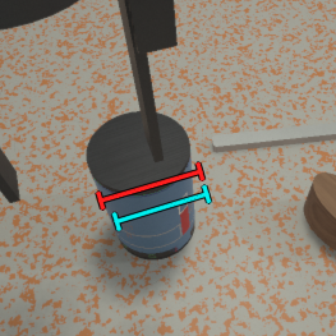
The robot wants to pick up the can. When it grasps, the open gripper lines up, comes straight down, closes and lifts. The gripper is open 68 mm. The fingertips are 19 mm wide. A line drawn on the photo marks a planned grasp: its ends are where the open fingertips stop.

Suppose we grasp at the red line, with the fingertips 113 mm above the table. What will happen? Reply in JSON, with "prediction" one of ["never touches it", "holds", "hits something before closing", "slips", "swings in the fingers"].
{"prediction": "never touches it"}
